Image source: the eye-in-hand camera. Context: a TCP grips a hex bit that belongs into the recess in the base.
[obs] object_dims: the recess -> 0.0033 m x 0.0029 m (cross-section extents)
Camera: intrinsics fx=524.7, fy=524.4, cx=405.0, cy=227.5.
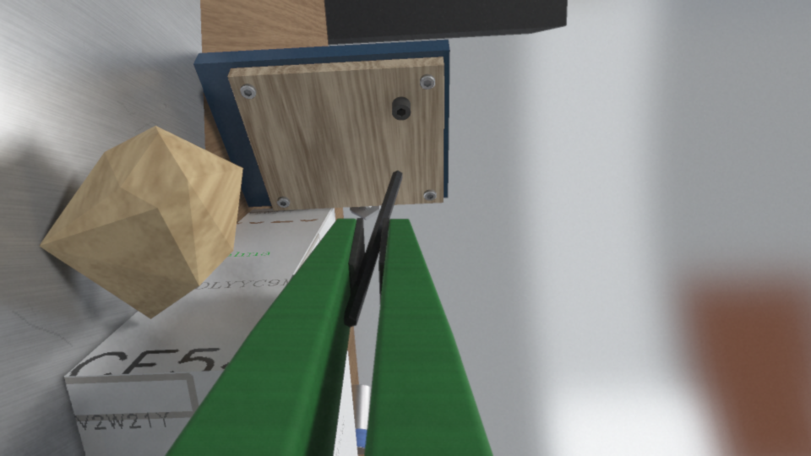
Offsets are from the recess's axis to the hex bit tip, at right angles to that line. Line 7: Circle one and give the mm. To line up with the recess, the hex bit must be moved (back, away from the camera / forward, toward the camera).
Back, away from the camera, 9.3 mm
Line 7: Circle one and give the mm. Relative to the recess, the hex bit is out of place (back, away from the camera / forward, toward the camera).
Forward, toward the camera, 9.3 mm
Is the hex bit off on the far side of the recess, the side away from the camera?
No
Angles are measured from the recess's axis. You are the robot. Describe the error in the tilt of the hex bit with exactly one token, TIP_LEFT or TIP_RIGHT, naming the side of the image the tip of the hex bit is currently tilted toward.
TIP_RIGHT
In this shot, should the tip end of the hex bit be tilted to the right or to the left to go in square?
It should be tilted to the left.
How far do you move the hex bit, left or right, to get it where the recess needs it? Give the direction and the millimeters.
1.3 mm right
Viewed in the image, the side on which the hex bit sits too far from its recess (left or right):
Left
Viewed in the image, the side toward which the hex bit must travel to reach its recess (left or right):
Right
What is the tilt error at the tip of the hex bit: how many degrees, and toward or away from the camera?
13° away from the camera
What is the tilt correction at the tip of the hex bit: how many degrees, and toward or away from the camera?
13° toward the camera
